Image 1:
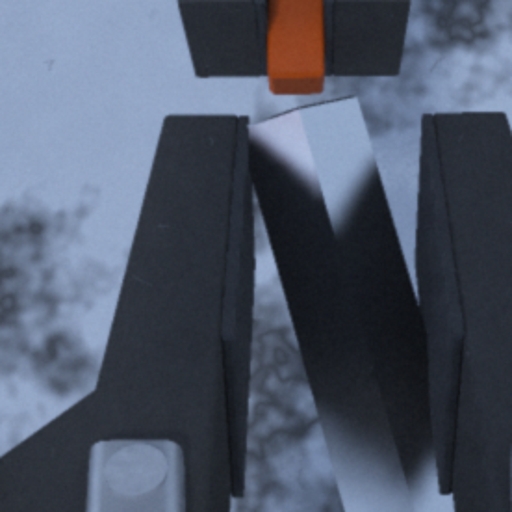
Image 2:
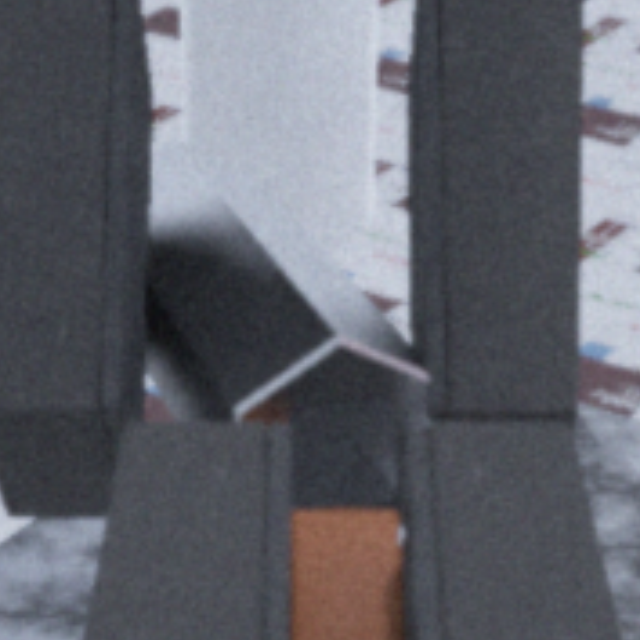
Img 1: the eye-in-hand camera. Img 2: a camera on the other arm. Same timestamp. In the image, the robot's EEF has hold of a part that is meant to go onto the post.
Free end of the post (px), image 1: [296, 86]
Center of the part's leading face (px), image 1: [296, 115]
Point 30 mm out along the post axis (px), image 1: [297, 354]
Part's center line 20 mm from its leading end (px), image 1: [347, 293]
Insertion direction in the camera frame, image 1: [-0.01, -0.92, 0.39]
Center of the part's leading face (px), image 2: [343, 455]
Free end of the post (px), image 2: [344, 547]
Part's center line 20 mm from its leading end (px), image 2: [260, 344]
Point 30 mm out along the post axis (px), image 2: [339, 278]
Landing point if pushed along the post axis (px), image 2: [344, 503]
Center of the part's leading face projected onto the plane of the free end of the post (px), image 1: [296, 75]

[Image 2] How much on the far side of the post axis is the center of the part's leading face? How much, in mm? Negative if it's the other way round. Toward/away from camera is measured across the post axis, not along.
-3

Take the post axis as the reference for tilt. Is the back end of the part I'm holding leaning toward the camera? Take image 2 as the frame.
No.

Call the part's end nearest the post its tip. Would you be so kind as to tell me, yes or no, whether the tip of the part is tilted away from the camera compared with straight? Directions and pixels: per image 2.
No

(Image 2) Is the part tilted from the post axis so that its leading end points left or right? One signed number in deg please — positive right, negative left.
+16

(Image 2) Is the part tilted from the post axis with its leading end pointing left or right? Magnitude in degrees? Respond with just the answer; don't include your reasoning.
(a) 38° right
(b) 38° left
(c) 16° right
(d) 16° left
c

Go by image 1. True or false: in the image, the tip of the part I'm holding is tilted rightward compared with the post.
False
